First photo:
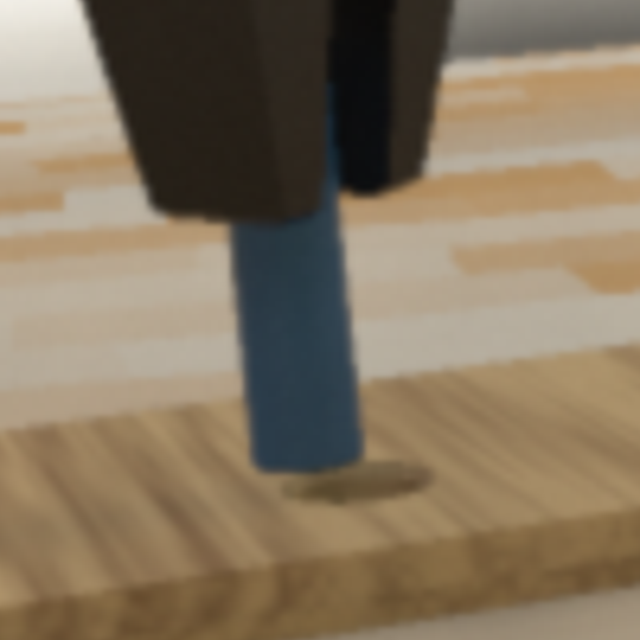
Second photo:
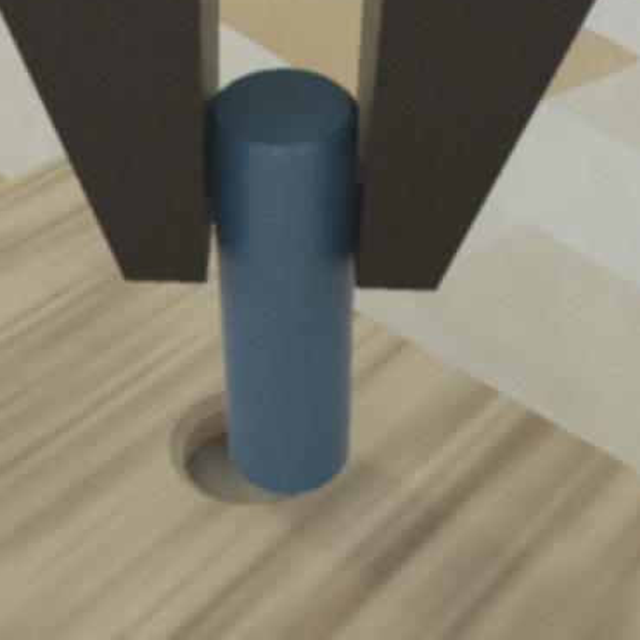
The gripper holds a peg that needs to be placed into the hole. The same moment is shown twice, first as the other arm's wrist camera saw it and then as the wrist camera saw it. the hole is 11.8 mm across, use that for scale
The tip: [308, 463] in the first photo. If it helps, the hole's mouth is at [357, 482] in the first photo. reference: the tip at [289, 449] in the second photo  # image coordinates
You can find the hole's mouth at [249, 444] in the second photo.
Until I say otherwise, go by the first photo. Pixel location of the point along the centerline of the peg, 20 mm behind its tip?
[285, 240]

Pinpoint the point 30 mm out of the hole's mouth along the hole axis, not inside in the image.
[331, 149]

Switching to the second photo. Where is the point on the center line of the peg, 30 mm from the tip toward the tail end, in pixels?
[284, 168]

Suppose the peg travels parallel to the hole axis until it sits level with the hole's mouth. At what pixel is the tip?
[288, 468]

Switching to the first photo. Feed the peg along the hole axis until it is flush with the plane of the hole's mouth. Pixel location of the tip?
[310, 489]

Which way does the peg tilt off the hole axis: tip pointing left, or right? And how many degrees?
Right, 1°

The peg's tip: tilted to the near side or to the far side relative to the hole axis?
Near side

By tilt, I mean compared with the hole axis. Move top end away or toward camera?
toward

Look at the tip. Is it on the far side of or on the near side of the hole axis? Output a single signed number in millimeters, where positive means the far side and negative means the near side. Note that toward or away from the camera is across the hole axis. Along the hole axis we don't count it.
-1

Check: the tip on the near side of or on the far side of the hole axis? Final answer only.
Near side

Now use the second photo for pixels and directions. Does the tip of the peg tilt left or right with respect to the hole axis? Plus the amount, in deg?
Right, 2°
